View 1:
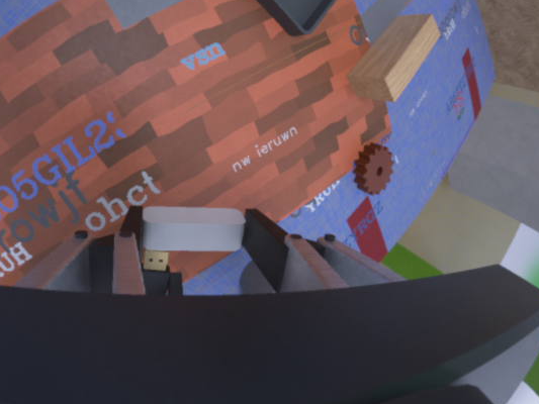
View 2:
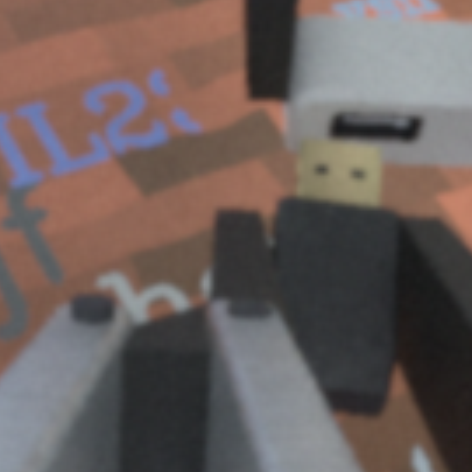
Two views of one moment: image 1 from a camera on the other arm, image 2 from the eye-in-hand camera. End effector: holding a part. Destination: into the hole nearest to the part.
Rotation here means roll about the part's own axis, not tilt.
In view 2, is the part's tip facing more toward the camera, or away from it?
away
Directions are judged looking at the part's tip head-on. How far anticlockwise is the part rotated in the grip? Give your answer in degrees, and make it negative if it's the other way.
0
